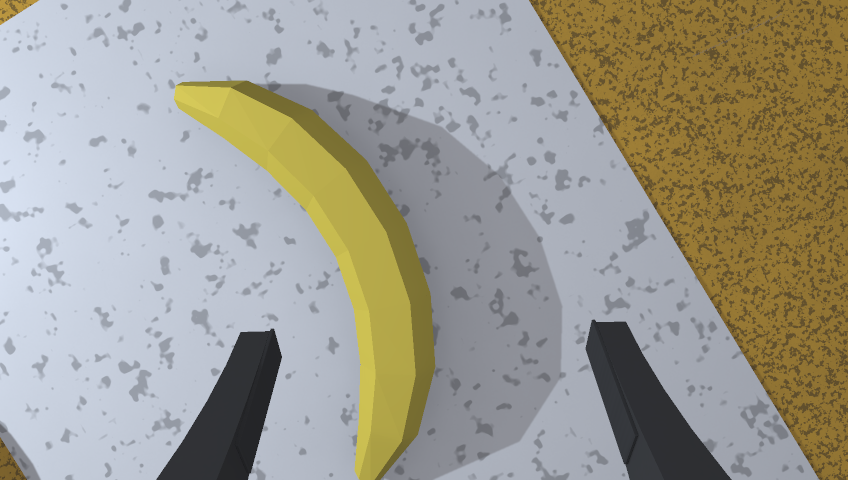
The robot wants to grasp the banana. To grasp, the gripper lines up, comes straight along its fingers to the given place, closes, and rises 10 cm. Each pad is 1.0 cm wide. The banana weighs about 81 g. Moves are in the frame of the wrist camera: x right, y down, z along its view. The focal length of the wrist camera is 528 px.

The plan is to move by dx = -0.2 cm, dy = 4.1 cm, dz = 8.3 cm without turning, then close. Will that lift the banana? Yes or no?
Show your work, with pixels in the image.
Open fingertips: (330, 406) and (515, 402)
Their height above the table: 1.0 cm
Way in: clear.
The fingers overlap it by 1.5 cm from their tips.
Width at the pads: 2.4 cm
Once gripped, the pads press on it about 10° from head-on.
Weight: about 81 g
Center of mass: (346, 252)
The pads can hold that.
Answer: Yes
